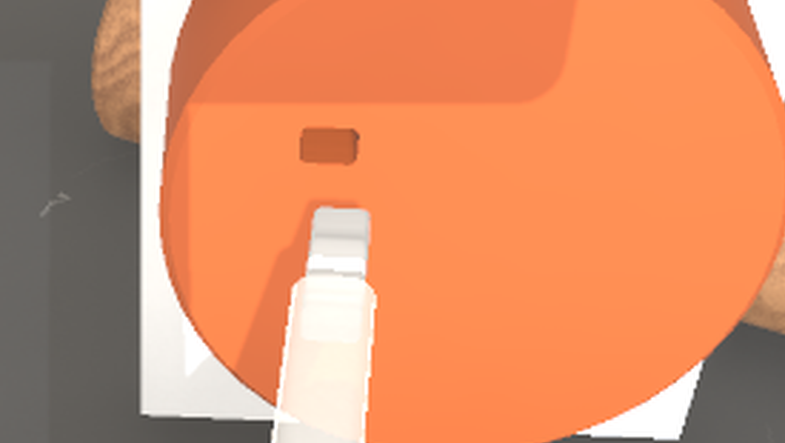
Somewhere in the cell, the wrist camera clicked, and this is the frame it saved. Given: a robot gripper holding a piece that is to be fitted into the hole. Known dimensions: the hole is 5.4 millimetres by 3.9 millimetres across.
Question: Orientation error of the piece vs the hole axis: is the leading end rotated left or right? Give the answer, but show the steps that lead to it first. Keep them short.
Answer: Leading end at [341, 224]
20 mm back along its center line: [326, 367]
If it were straight, that would be at [347, 370]
The difference has a component of 21.0 px left
At about 12.1 px/mm, that's 21.0 / 12.1 = 1.7 mm
Its back end leans asin(1.7 / 20) = 5° that way, so its leading end points right
Answer: Right

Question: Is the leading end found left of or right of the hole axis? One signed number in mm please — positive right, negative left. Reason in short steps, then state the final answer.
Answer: Leading end at [341, 224], hole at [329, 146]
Gap along the axis ≈ 6.9 mm
Pushed straight in, it lands at [340, 179]
Its miss has a component of 10.2 px right
Scale that way ≈ 10.83 px/mm
Offset = 10.2 / 10.83 = 0.9 mm
Answer: 0.9

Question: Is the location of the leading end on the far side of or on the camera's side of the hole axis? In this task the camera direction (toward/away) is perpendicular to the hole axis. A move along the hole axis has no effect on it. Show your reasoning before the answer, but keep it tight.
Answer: Leading end at [341, 224], hole at [329, 146]
Gap along the axis ≈ 6.9 mm
Pushed straight in, it lands at [340, 179]
Its miss has a component of 34.2 px away from the camera
Scale that way ≈ 9.18 px/mm
Offset = 34.2 / 9.18 = 3.7 mm
Answer: Far side

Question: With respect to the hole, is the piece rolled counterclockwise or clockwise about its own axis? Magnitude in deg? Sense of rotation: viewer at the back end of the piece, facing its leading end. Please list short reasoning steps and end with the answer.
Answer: Across its leading end, its midline runs from [313, 223] to [370, 225]
Matched to the hole, that would run from [313, 221] to [370, 227]
So it's rolled about 4° counterclockwise
Answer: Counterclockwise, 4°
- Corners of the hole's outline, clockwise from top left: [301, 126], [360, 129], [356, 165], [298, 162]
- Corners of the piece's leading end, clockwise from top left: [314, 206], [370, 209], [369, 242], [313, 239]
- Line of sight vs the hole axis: 34°
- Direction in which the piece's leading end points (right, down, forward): [0.09, -0.73, 0.68]
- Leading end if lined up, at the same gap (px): [330, 190]
